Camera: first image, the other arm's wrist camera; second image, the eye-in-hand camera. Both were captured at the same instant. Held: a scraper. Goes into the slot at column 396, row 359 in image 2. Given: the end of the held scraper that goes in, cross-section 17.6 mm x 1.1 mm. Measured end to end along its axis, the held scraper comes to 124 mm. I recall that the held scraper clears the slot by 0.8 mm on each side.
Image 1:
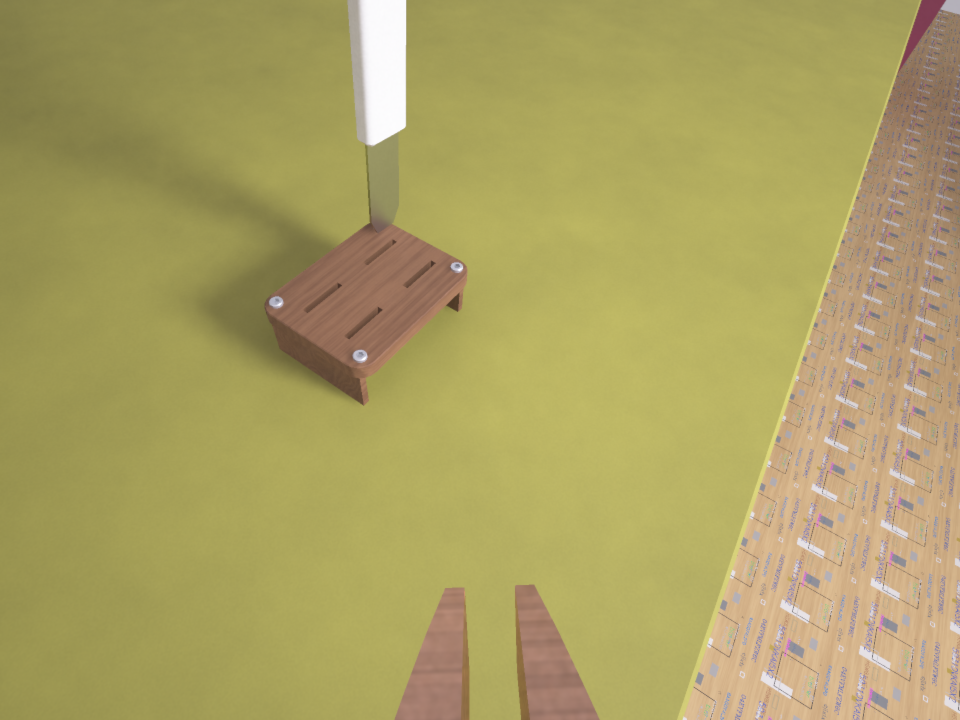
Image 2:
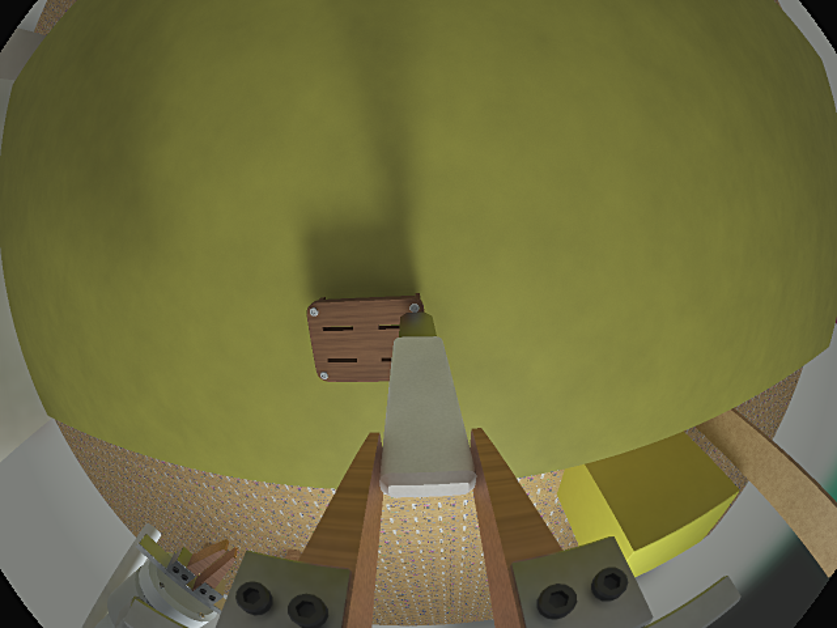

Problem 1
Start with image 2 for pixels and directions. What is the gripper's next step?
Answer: Move the scraper 9 mm left and 31 mm farther from the camera. Then guide it straight in.
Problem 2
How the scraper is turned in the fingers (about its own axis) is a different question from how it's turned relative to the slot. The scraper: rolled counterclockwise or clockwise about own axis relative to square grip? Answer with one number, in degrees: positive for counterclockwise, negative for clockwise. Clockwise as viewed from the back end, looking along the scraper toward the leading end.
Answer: -2
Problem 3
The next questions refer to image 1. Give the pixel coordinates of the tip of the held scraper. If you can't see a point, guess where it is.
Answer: (385, 227)
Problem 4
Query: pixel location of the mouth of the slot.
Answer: (419, 273)
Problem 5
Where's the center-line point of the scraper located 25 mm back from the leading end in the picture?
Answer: (383, 179)
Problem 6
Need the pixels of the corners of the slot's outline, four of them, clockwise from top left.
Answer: (402, 285), (430, 260), (436, 263), (407, 288)
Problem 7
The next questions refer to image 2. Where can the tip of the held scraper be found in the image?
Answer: (416, 312)
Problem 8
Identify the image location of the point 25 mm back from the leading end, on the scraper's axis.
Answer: (417, 328)
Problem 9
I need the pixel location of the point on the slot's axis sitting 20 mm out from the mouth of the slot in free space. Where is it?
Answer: (394, 375)
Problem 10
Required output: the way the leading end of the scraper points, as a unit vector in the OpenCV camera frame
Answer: [-0.03, -0.31, 0.95]
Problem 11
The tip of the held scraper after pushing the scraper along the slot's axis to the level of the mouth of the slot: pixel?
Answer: (416, 312)
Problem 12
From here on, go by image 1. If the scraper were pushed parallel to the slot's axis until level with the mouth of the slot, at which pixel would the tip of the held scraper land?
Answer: (385, 228)
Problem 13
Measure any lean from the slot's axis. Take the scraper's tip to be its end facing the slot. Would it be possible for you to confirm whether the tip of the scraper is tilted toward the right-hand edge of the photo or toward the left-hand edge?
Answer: It is tilted toward the left-hand edge.
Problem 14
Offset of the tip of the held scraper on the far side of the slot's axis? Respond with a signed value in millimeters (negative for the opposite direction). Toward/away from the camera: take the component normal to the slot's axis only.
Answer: +29
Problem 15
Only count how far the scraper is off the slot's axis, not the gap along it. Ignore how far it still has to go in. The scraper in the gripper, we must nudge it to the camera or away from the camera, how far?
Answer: To the camera, 29 mm.
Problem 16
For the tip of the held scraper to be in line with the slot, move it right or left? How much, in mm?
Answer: 14 mm right
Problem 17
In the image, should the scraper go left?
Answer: No
